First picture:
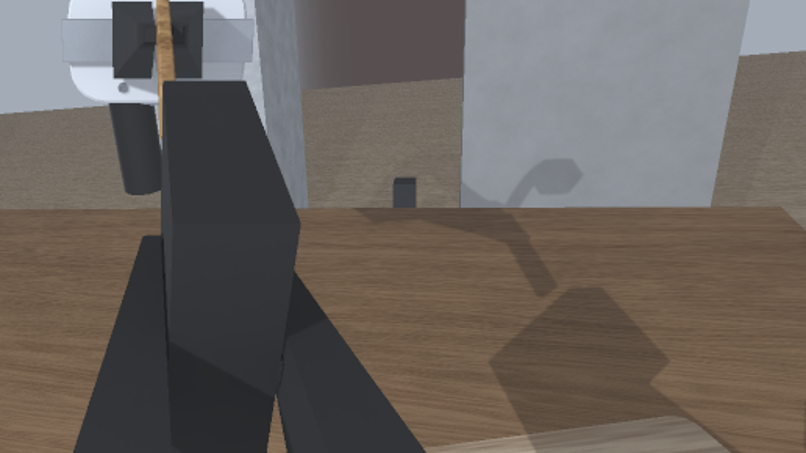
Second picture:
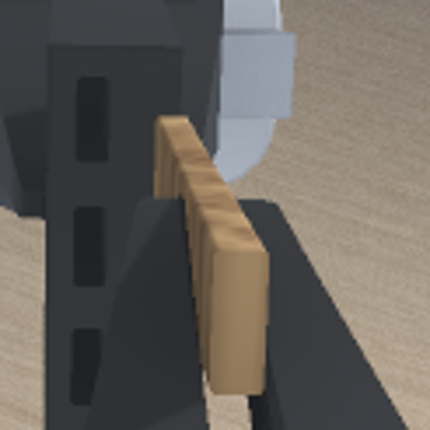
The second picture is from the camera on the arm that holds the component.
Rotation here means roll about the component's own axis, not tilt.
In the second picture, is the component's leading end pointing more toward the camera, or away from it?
away
